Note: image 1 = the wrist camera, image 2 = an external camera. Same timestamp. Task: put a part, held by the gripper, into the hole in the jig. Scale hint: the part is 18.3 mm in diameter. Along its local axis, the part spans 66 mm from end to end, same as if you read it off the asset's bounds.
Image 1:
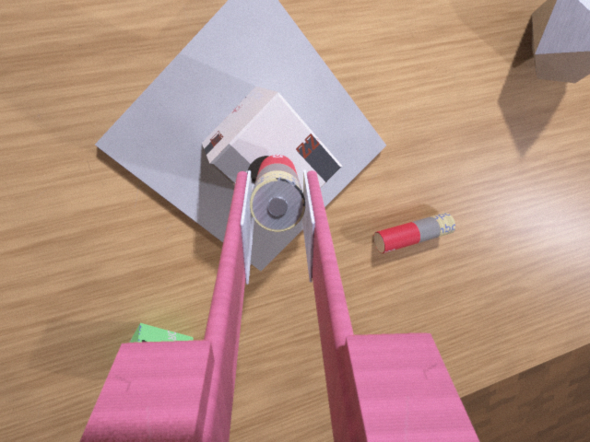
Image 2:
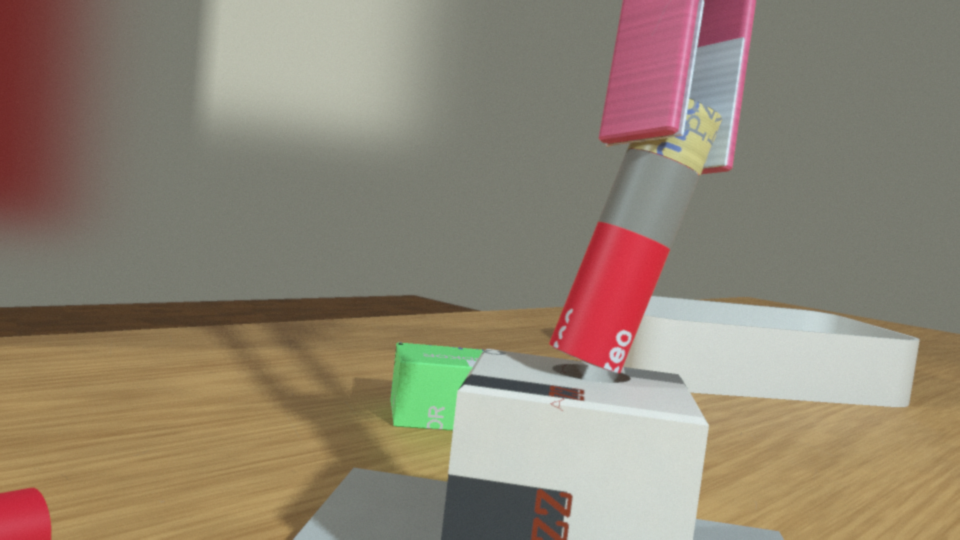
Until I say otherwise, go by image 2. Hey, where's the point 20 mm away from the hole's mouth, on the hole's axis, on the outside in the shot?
[601, 292]

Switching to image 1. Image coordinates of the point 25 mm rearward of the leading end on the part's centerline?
[277, 182]

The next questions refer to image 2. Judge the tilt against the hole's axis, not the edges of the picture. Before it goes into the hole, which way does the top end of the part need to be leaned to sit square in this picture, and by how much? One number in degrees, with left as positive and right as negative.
14.6°

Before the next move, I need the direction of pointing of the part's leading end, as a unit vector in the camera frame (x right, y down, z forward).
[-0.37, 0.93, 0.01]

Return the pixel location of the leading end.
[584, 359]

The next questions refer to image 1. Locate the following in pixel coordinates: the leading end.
[277, 172]

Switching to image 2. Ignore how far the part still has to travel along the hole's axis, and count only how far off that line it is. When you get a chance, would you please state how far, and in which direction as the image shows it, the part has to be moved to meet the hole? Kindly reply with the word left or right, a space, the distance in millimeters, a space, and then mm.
right 2.1 mm

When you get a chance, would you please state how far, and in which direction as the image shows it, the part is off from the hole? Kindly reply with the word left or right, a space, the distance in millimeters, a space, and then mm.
left 2.1 mm

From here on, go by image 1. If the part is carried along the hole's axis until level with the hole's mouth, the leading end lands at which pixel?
[275, 170]

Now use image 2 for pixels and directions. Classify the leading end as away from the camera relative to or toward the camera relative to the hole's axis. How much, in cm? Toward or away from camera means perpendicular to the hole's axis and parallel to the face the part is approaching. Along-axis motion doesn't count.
0.49 cm toward

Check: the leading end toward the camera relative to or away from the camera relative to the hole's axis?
Toward

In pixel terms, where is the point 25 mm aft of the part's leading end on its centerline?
[623, 262]

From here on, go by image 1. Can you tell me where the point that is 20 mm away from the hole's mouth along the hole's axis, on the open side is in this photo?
[275, 186]

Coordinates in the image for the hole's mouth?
[265, 174]

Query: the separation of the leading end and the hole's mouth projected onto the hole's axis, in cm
0.40

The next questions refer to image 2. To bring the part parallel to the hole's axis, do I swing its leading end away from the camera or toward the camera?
Away

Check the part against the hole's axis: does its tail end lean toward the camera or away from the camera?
Away

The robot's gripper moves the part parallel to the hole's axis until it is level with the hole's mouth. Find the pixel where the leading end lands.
[581, 375]

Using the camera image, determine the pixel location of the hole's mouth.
[591, 373]

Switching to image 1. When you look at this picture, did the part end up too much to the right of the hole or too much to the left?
right

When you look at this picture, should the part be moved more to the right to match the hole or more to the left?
left
